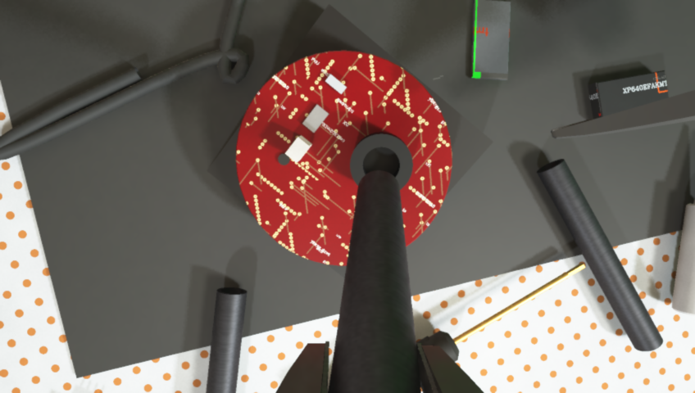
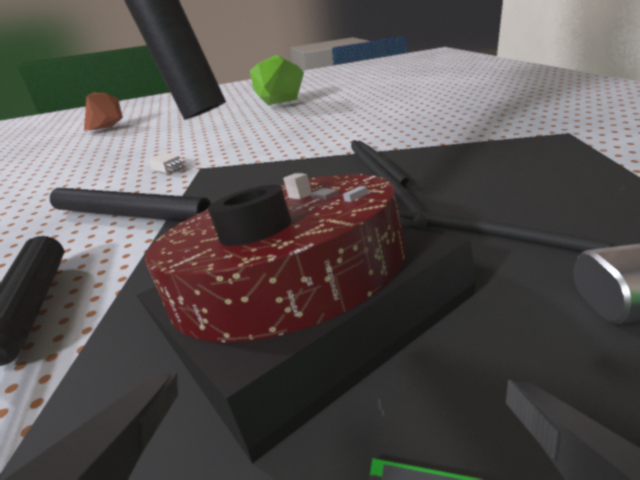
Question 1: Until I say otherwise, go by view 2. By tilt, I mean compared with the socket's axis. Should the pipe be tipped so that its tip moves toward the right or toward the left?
Its tip should move toward the left.
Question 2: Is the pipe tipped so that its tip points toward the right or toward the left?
Its tip points toward the right.
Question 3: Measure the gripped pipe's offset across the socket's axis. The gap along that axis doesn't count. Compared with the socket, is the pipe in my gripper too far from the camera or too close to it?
It's too far from the camera.
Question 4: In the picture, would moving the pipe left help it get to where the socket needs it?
No
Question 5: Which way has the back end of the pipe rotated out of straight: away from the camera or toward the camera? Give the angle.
Away from the camera, 5°
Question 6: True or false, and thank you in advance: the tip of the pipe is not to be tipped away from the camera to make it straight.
False
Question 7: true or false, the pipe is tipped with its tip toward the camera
true
